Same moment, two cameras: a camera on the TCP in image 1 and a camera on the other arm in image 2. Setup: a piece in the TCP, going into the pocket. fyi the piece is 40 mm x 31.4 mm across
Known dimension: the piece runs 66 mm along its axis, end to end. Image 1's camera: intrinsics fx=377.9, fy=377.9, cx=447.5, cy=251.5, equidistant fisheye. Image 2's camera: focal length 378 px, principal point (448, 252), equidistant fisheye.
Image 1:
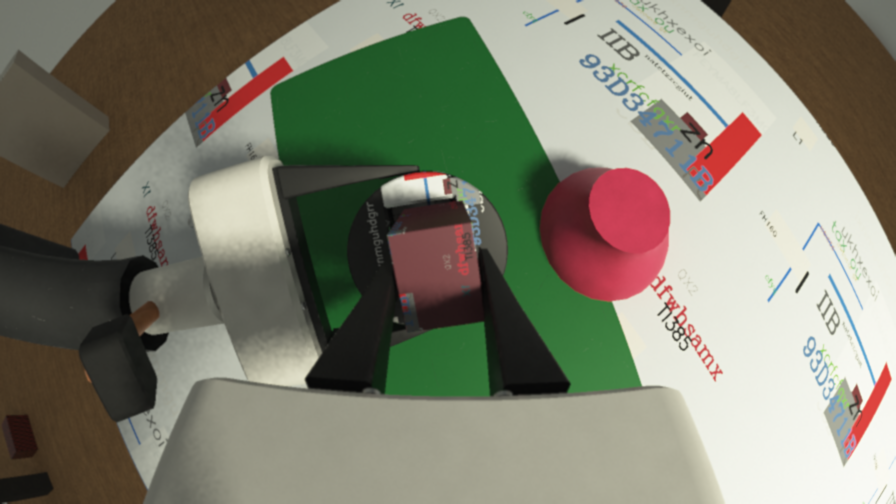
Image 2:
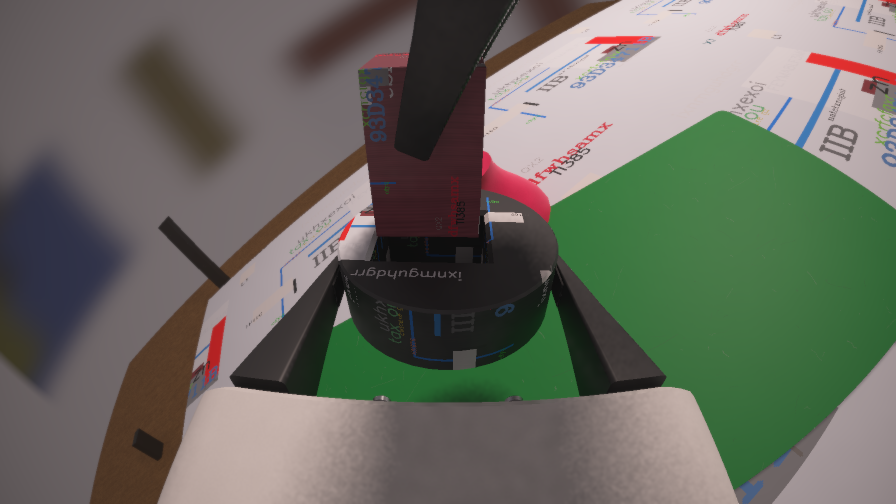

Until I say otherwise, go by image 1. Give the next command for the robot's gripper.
Tilt the piece's back end 3° right, pivoting on its tip. Move the piece 7.0 mm left and 2.2 mm down in the image. Then push it straight in.

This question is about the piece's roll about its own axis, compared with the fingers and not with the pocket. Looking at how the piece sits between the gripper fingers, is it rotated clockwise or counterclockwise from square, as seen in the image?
Counterclockwise

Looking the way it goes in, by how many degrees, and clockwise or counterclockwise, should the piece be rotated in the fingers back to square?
It should be rotated 10° clockwise back to square.

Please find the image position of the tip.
(439, 240)

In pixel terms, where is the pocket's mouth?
(426, 243)

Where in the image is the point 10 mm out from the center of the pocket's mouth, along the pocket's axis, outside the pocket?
(426, 247)

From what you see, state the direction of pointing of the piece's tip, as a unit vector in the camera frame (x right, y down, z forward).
[-0.02, -0.26, 0.97]

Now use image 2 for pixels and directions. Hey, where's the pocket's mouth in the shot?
(431, 233)

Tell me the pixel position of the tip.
(429, 215)

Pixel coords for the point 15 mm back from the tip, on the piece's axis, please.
(428, 184)

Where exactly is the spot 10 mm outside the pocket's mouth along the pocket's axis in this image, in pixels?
(430, 212)

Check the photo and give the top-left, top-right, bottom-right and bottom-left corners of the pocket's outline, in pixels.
(385, 210), (484, 212), (488, 260), (369, 258)

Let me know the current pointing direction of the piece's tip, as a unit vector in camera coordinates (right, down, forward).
[0.00, 0.78, 0.62]

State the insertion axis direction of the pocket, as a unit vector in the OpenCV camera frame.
[0.00, 0.81, 0.58]

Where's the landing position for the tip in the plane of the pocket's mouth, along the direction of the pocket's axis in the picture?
(429, 223)

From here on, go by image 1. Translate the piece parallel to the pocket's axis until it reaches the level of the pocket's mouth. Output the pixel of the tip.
(438, 239)

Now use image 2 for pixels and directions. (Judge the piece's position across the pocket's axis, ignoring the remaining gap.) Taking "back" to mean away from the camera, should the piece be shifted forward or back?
forward

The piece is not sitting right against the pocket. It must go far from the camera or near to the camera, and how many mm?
Near to the camera, by 7.3 mm.
